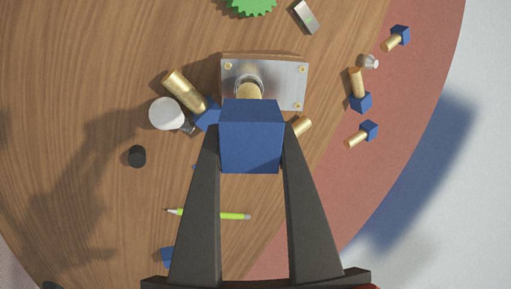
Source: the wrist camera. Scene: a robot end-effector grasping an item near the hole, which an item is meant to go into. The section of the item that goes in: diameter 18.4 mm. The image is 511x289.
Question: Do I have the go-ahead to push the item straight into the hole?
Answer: Yes. It's lined up and straight, so push it straight in.
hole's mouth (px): (248, 90)
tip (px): (248, 94)
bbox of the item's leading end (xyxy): [236, 82, 260, 105]
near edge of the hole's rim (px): (248, 78)
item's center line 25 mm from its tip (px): (249, 106)
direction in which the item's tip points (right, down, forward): [-0.04, -0.54, 0.84]
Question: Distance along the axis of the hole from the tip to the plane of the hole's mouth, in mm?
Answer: Can't tell exactly at this size: probably 0 to 18 mm. A closer look would help.
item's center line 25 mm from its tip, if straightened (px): (249, 106)
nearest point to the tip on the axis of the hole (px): (248, 94)
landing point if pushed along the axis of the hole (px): (248, 90)
